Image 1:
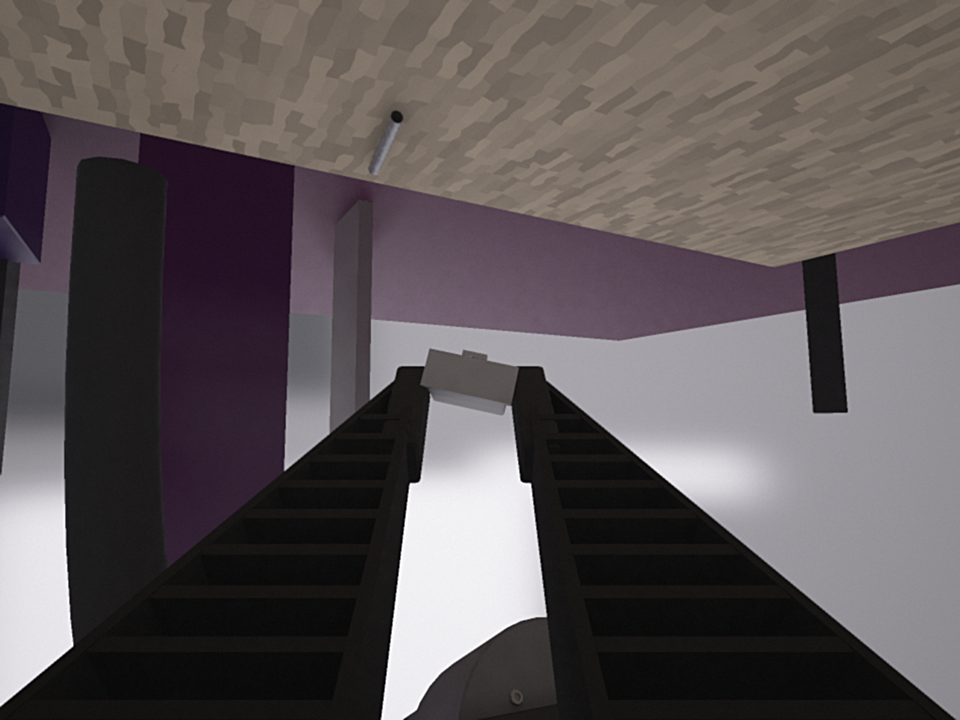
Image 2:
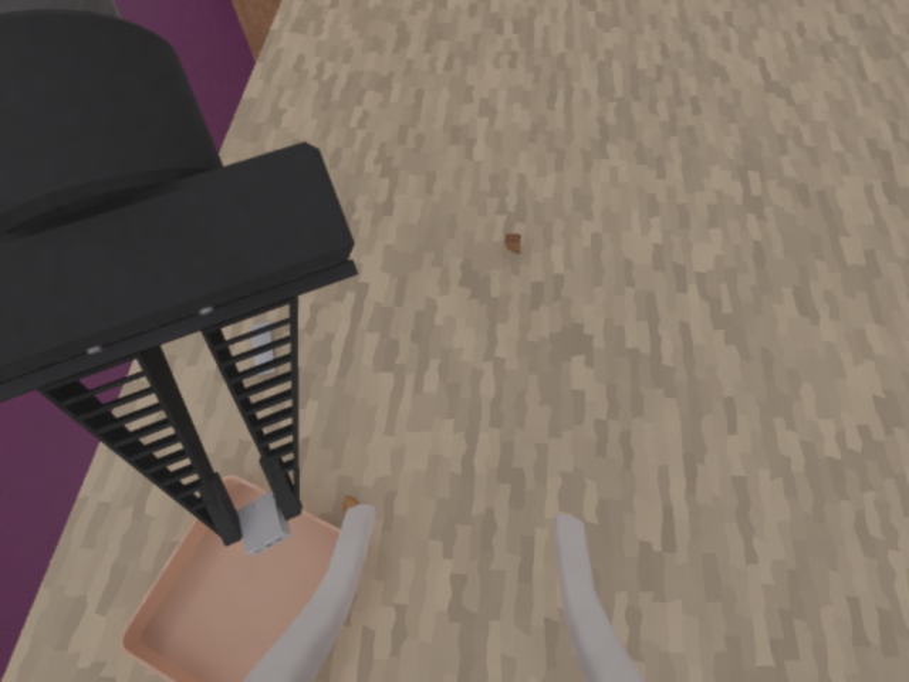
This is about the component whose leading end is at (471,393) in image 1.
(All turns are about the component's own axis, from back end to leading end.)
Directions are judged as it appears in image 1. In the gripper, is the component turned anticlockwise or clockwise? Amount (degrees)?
clockwise, 13°
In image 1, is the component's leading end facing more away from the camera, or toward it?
away
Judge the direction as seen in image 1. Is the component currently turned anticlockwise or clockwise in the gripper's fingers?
clockwise
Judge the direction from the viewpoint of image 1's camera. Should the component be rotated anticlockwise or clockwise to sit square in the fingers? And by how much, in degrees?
anticlockwise, 13°
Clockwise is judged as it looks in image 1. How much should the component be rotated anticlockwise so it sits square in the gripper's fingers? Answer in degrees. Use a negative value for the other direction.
13
